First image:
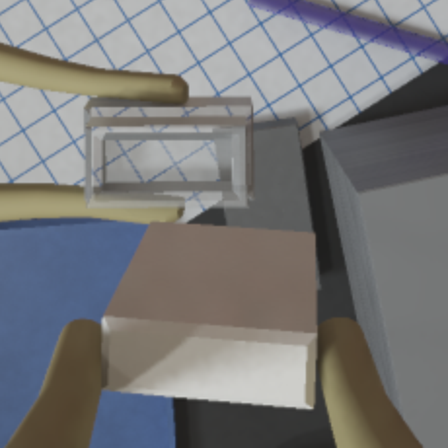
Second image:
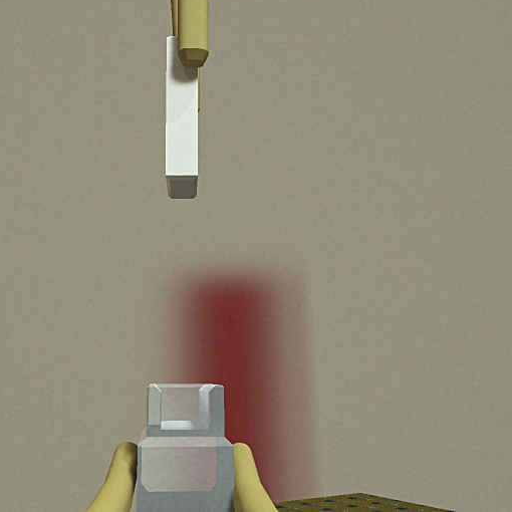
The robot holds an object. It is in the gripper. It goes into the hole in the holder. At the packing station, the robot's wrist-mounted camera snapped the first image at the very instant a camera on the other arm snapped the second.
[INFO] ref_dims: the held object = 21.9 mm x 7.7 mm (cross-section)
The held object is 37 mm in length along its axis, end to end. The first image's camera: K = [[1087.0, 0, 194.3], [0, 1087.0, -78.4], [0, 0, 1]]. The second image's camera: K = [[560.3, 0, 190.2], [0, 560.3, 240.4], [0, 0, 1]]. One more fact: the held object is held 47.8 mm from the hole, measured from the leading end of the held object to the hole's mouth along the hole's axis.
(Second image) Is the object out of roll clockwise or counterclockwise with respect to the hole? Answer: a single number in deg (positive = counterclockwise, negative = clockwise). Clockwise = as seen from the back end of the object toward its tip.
-3.0
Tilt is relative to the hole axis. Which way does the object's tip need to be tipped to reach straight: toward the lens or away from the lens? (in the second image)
Toward the lens, by 5.3°.
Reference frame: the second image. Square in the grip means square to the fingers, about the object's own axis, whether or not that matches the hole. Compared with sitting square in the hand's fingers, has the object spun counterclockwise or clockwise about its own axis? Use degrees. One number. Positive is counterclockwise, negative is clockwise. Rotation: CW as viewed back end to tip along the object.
-3.0
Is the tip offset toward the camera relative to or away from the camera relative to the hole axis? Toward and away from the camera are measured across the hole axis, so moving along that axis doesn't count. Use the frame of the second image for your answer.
away
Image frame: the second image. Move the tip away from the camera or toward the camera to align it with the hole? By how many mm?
10.5 mm toward
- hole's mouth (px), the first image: (166, 167)
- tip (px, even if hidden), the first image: (231, 253)
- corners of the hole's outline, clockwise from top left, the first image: (101, 142), (232, 141), (232, 192), (101, 193)
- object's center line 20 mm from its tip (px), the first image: (219, 306)
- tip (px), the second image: (182, 190)
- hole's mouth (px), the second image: (182, 384)
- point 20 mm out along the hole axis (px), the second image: (182, 292)
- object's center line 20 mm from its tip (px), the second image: (182, 115)
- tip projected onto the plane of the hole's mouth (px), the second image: (181, 384)
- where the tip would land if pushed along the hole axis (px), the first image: (225, 168)
